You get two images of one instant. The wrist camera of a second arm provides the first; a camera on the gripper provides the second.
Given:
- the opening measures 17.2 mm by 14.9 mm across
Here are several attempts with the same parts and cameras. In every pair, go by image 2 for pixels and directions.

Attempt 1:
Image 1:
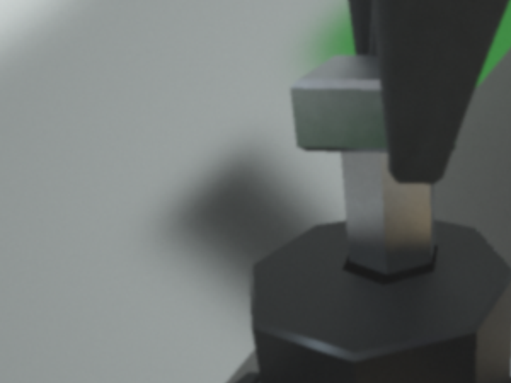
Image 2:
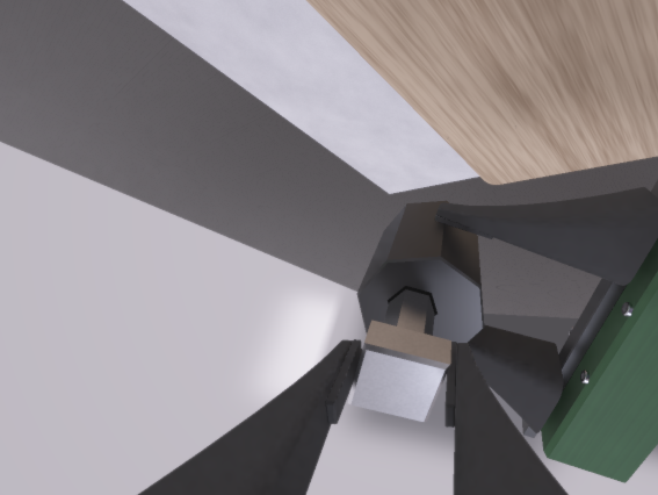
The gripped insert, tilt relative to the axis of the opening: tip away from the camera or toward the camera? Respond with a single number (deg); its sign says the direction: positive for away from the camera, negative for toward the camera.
0
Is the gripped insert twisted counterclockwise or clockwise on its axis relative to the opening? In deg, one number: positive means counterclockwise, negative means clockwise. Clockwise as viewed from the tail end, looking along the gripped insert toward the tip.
0
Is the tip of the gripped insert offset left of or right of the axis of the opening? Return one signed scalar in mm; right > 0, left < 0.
-0.1
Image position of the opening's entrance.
(412,307)
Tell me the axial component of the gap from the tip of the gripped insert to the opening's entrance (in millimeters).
0.8 mm

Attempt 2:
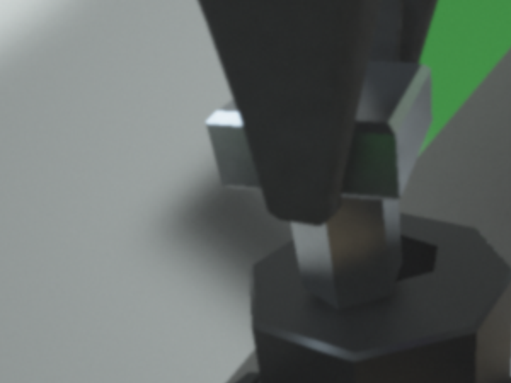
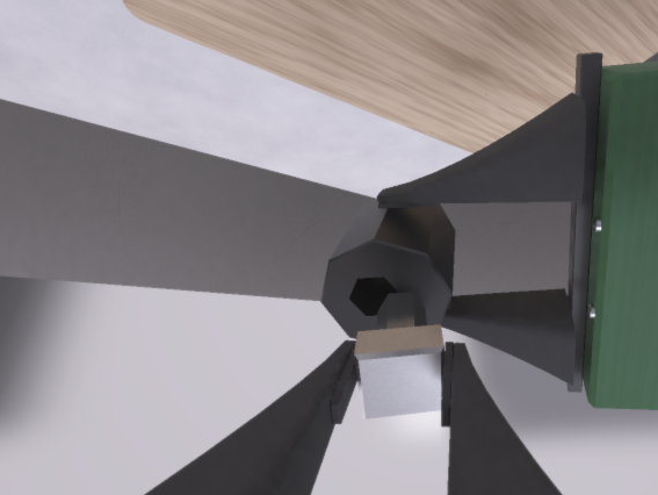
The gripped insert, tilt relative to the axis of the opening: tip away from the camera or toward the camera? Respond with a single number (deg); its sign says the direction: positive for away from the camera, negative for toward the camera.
+4
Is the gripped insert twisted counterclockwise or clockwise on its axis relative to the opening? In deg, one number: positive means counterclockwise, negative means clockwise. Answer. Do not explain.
-6
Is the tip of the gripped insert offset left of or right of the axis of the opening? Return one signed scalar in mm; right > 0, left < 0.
+9.4
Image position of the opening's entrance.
(374,297)
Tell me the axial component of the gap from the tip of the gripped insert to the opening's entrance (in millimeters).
1.3 mm

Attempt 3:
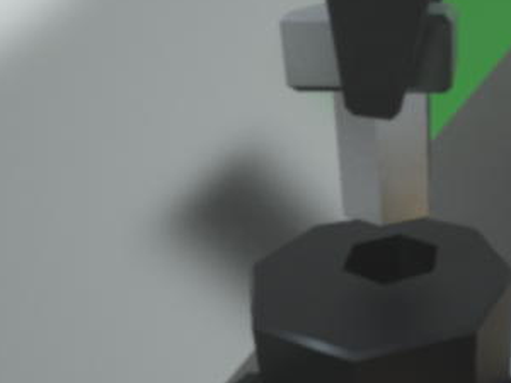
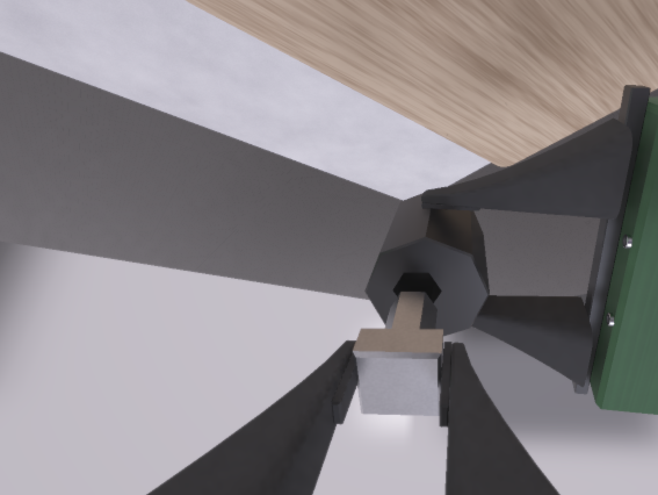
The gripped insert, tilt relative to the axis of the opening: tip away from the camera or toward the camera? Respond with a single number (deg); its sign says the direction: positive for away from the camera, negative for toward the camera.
0
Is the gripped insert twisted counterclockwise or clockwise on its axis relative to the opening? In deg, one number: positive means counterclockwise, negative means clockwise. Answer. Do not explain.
0
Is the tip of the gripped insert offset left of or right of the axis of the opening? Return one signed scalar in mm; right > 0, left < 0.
0.0
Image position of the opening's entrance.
(417,290)
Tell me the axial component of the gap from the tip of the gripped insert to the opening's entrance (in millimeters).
9.2 mm

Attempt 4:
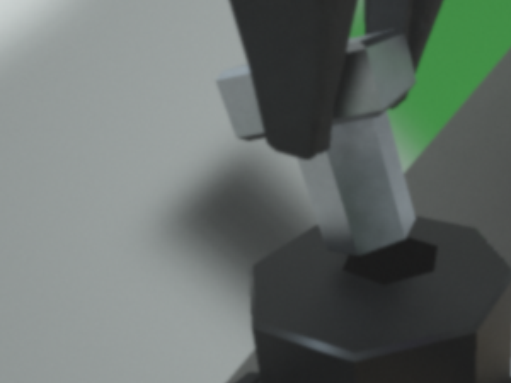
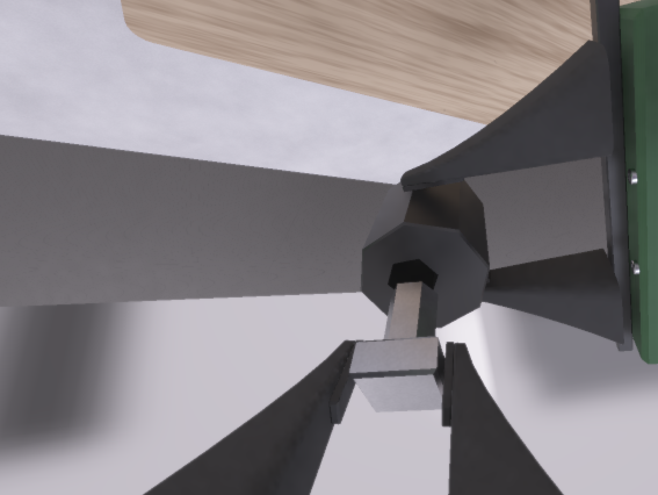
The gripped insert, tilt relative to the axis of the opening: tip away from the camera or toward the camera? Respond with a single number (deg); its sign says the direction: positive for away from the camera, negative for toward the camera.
-13
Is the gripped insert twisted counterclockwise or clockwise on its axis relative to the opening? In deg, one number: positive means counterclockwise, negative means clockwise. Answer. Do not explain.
-6
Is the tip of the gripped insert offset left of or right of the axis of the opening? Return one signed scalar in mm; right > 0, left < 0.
+1.5
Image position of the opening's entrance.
(412,279)
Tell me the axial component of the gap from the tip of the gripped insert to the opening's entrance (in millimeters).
4.1 mm
